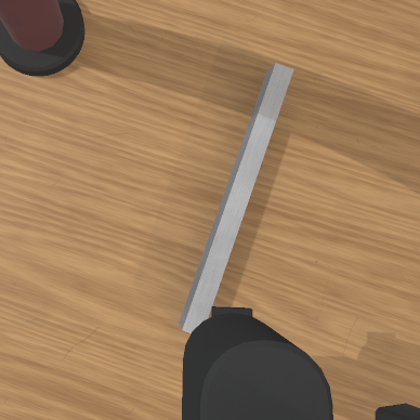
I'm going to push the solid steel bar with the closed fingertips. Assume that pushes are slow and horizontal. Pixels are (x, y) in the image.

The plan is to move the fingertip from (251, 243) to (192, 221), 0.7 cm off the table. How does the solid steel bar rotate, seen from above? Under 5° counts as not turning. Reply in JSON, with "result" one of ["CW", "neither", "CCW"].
{"result": "CW"}
